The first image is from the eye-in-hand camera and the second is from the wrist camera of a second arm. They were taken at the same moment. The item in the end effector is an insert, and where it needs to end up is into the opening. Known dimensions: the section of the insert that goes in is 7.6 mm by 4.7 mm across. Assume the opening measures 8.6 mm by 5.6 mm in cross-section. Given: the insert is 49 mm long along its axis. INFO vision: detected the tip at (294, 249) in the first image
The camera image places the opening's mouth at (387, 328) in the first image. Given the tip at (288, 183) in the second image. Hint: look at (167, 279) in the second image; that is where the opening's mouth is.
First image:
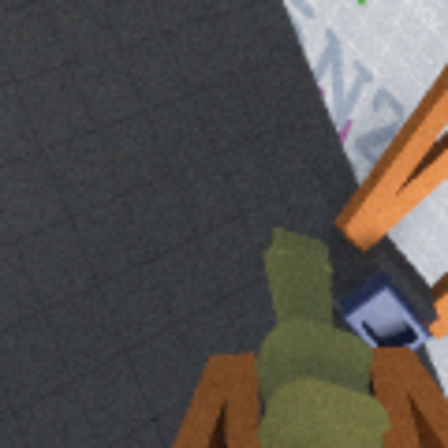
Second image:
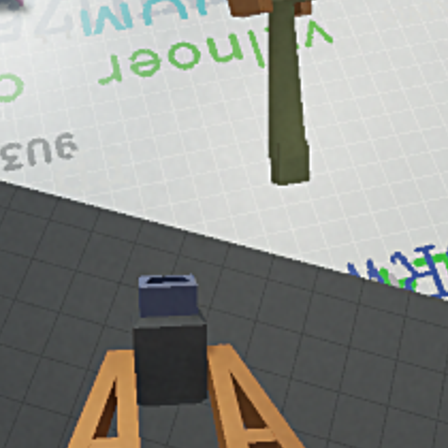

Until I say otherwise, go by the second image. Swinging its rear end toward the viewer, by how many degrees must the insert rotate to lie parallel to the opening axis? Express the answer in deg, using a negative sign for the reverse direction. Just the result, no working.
0
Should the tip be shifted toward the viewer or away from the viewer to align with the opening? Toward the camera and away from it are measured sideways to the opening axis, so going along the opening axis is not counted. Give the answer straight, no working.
Toward
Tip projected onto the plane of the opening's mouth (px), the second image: (289, 275)
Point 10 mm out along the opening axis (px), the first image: (394, 357)
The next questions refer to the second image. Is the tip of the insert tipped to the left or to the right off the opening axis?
Right
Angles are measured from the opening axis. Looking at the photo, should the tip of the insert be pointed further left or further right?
It should be pointed further left.
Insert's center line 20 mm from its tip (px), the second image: (284, 79)
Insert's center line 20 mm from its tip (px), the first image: (304, 314)
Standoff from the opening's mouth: 18.4 mm
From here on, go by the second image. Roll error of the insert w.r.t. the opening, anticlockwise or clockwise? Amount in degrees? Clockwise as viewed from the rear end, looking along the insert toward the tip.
Anticlockwise, 30°
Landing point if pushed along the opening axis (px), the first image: (289, 204)
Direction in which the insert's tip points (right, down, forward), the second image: [0.06, 0.99, 0.13]
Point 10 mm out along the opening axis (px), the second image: (165, 229)
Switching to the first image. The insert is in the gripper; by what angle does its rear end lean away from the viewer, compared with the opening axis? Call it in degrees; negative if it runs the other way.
2
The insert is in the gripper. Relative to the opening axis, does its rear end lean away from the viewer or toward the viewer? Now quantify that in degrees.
Away, 2°
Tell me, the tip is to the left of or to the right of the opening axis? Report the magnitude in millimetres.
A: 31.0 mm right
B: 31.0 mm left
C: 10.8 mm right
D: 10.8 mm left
D
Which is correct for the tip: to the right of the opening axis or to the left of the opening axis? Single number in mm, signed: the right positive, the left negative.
-10.8
